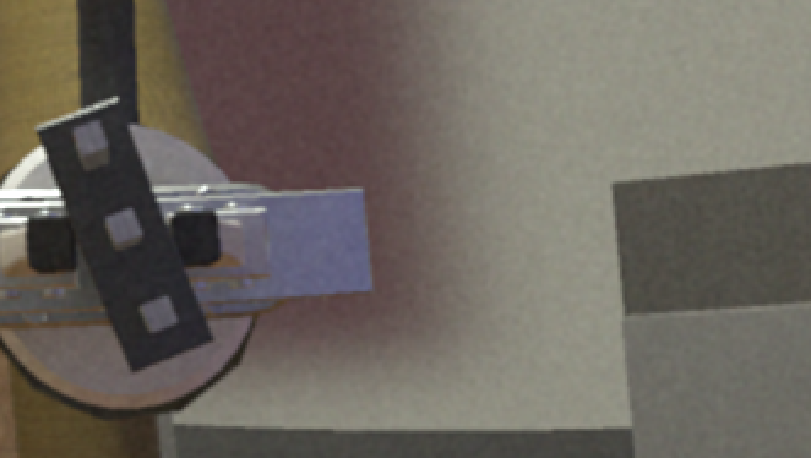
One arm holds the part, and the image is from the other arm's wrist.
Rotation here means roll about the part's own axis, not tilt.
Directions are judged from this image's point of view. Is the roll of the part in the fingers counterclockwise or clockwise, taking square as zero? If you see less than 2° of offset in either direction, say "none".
counterclockwise

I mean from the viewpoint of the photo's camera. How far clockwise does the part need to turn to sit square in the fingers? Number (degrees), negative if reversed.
18

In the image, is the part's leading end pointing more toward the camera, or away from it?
toward
